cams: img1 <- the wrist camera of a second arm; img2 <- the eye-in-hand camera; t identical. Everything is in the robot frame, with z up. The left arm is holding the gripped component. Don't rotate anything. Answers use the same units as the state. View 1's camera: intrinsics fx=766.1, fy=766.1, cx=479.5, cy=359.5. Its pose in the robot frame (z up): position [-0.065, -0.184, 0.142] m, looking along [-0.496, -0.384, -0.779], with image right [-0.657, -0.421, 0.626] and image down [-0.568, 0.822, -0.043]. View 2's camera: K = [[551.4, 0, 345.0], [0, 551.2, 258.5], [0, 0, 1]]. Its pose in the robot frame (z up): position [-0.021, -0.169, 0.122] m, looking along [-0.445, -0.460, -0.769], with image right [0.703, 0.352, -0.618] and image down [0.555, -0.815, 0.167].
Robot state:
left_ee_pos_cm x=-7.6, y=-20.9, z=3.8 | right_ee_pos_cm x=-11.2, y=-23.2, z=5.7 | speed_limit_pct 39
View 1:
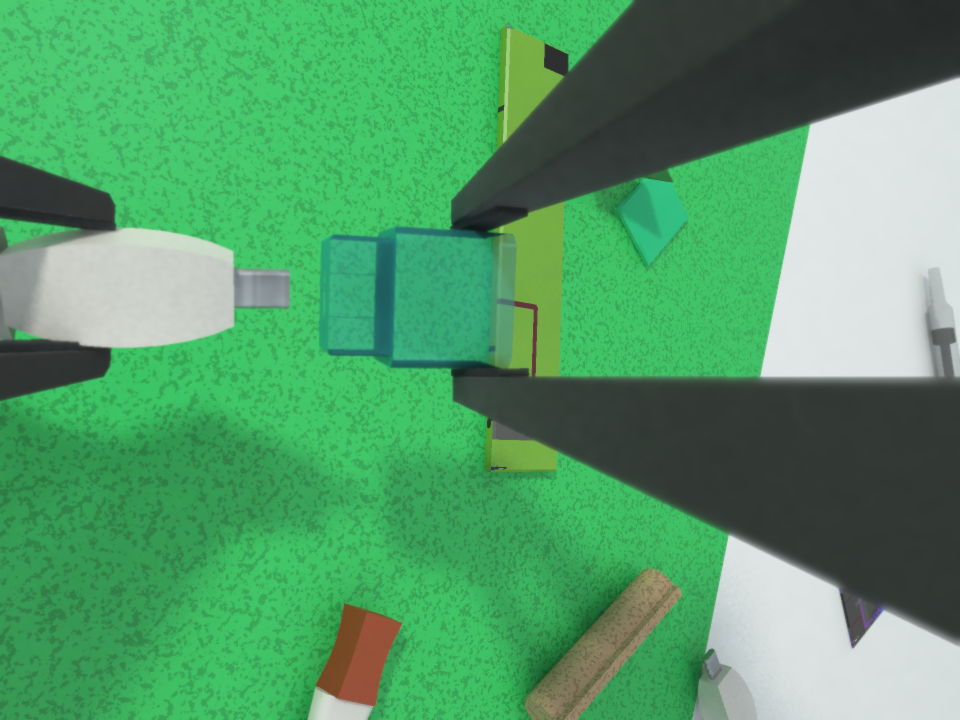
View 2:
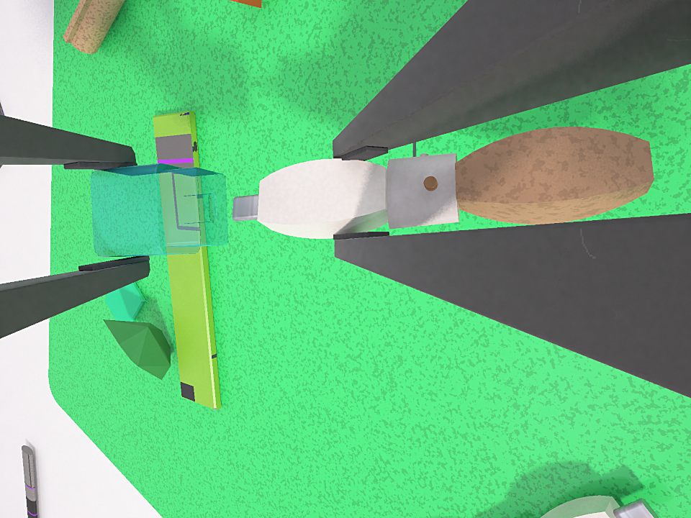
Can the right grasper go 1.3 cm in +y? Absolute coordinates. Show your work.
Now at x=-11.2, y=-23.2, z=5.7
Move by x=0.0, y=1.3, z=0.0
x: -11.2 + 0.0 = -11.2
y: -23.2 + 1.3 = -21.9
z: 5.7 + 0.0 = 5.7
So: x=-11.2, y=-21.9, z=5.7
